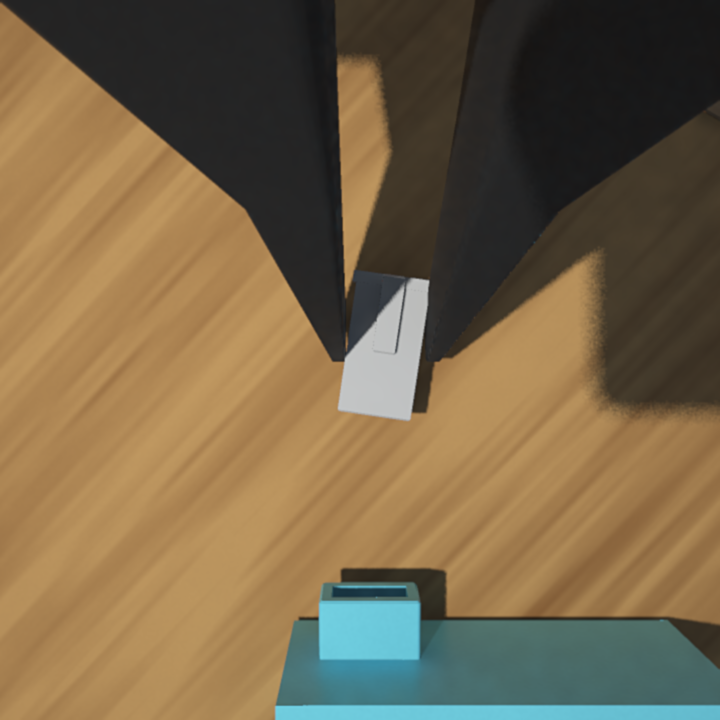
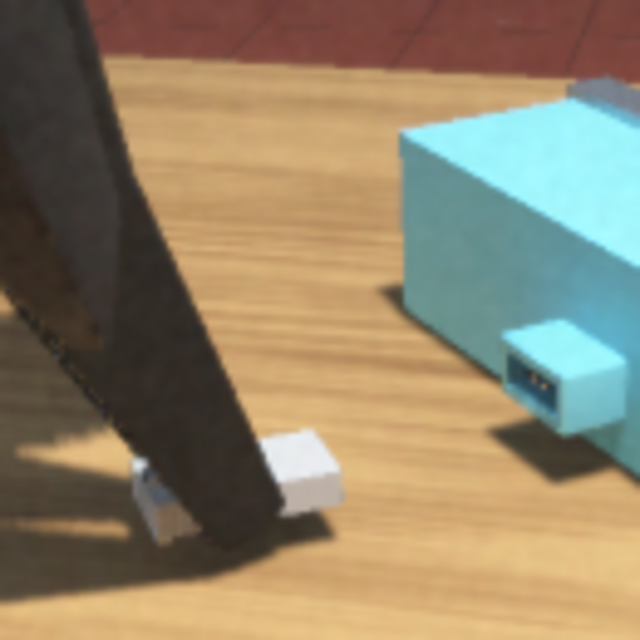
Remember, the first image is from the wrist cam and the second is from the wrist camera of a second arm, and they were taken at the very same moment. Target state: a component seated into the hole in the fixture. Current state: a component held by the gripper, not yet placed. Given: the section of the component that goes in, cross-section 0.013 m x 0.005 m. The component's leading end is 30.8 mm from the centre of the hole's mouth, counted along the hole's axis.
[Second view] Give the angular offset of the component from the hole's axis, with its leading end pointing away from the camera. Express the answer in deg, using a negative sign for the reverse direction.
-7
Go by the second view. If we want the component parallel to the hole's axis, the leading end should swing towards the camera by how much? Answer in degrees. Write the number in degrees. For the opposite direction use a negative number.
-7
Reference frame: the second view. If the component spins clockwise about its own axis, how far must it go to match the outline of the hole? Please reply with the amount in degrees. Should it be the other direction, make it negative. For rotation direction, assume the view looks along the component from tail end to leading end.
0
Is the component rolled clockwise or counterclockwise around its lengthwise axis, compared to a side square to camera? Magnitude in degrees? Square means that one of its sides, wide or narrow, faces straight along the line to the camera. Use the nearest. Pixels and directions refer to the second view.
28 degrees clockwise
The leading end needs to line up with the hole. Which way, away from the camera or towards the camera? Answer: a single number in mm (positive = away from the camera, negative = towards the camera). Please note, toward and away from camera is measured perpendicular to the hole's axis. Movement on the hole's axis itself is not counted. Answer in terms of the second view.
-3
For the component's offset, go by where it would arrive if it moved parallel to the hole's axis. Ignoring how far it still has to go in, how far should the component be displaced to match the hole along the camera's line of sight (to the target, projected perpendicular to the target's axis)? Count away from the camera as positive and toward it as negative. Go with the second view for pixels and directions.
-3 mm
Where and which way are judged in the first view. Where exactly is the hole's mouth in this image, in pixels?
(369, 591)
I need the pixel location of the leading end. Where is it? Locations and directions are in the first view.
(373, 414)
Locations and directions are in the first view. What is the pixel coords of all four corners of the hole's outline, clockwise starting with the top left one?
(332, 585), (406, 585), (408, 597), (331, 597)
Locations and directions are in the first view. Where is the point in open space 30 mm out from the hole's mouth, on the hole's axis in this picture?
(369, 422)
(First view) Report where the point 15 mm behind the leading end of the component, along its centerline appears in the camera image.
(385, 332)
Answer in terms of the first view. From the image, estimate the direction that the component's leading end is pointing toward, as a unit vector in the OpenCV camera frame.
[-0.14, 0.99, 0.05]
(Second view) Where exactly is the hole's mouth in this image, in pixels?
(530, 384)
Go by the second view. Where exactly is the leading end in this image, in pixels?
(329, 466)
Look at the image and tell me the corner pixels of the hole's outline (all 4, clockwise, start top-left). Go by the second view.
(506, 350), (555, 384), (555, 420), (507, 385)
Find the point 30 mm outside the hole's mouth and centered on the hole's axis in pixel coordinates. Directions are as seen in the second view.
(335, 434)
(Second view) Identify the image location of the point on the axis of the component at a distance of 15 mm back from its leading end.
(219, 486)
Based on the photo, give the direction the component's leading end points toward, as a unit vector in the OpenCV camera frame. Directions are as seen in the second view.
[0.94, -0.16, 0.31]
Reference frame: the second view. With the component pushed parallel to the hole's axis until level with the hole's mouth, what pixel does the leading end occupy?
(528, 414)
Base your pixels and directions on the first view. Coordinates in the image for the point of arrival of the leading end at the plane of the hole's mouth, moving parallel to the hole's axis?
(373, 581)
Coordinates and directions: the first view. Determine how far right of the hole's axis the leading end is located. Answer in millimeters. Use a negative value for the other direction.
1
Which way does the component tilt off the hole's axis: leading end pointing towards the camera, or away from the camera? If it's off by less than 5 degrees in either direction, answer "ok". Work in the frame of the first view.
ok
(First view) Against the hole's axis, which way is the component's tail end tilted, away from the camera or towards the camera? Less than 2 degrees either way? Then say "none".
none
